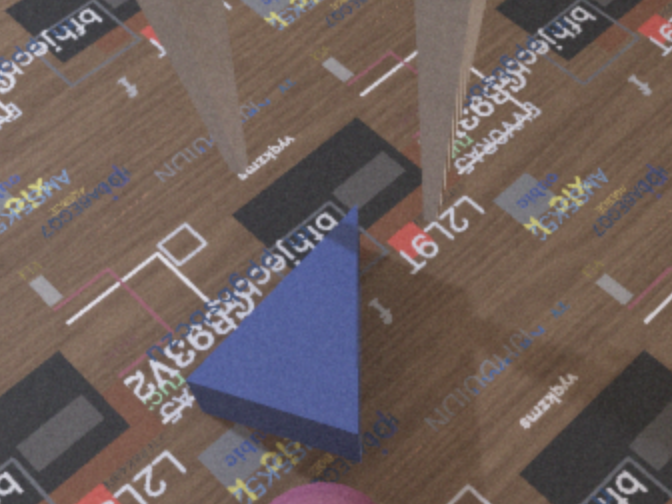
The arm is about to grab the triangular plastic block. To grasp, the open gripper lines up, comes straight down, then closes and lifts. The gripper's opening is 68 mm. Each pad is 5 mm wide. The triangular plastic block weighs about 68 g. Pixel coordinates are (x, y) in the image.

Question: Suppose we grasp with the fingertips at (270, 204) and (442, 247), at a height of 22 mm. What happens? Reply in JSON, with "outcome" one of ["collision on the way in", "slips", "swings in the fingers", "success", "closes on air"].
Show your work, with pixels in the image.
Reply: Way in: clear.
The fingers overlap it by 6 mm from their tips.
Width at the pads: 5 mm
Once gripped, the pads press on it about 20° from head-on.
Weight: about 68 g
Center of mass: (305, 352), 52 mm horizontally from the middle of where it's gripped
The pads can hold that.
Answer: {"outcome": "success"}
